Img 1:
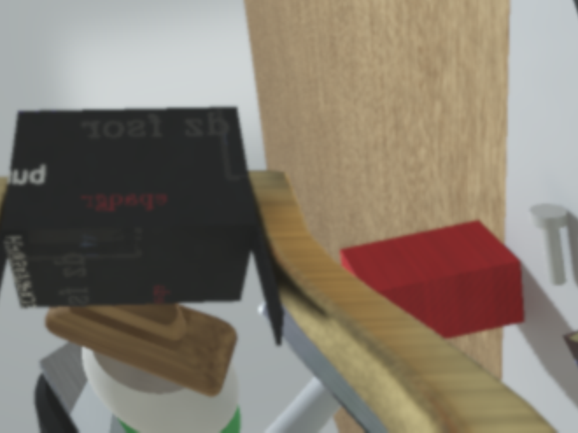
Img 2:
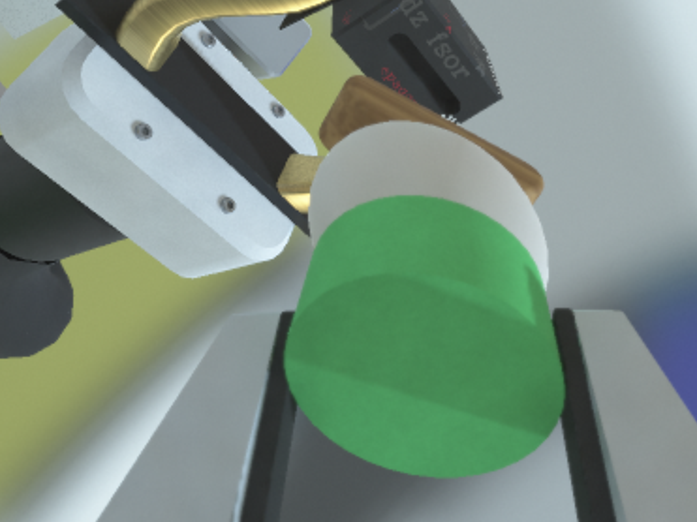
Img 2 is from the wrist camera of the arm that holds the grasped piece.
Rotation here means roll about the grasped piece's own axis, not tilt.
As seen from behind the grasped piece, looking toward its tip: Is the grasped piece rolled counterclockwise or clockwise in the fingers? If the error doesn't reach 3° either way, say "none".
Clockwise
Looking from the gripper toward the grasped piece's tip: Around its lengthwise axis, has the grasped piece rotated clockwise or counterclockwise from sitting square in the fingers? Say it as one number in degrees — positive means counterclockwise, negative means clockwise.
-30
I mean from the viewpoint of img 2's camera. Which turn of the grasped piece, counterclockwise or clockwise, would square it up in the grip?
Counterclockwise
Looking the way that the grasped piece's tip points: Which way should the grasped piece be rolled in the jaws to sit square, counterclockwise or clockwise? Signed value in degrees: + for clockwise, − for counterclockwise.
-30
